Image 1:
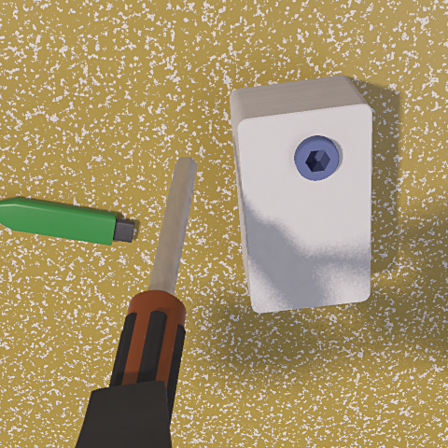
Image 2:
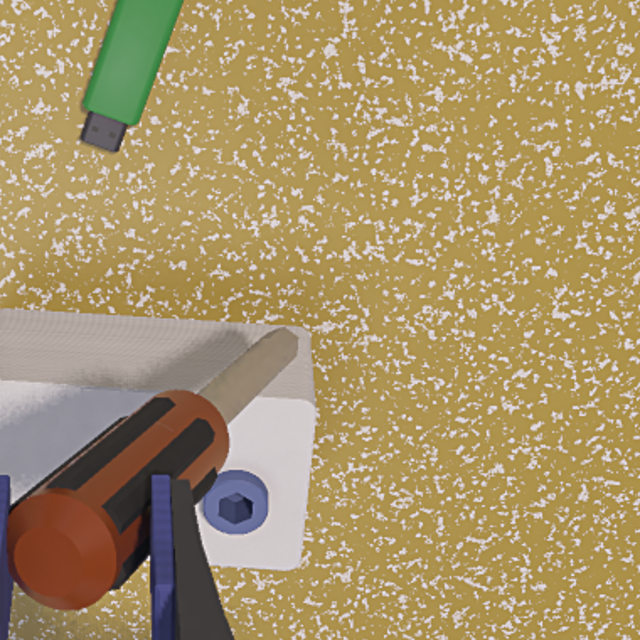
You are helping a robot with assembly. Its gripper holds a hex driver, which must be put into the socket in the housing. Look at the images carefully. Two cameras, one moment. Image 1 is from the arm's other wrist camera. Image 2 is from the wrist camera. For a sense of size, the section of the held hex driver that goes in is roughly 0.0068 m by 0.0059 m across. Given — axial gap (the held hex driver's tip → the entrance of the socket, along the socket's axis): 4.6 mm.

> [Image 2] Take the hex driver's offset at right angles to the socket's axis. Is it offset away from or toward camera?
Toward
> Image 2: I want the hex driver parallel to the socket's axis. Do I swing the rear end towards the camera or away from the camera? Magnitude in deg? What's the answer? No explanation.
Away, 13°
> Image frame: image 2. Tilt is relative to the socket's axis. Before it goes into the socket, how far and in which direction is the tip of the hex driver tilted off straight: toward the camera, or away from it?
13° away from the camera
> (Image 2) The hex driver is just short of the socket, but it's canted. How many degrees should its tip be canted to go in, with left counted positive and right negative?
+16°
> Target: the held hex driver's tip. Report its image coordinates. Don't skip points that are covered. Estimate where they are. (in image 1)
(186, 163)
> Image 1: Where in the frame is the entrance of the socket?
(317, 160)
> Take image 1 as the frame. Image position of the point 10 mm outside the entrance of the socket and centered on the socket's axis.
(323, 173)
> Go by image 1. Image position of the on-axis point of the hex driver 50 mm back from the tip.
(162, 286)
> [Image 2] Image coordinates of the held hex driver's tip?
(282, 343)
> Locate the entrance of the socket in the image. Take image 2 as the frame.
(235, 508)
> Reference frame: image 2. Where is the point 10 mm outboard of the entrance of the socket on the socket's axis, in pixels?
(235, 537)
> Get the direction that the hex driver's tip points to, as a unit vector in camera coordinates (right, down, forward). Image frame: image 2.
[0.36, -0.24, 0.90]
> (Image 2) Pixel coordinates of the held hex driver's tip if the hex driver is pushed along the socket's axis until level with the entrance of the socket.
(282, 332)
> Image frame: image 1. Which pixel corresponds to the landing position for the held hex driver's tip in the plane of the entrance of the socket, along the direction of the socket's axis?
(186, 158)
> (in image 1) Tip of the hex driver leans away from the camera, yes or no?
No
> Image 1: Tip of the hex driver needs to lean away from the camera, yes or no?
Yes
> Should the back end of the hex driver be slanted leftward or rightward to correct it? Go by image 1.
It should be slanted rightward.
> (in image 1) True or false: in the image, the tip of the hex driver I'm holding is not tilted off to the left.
True
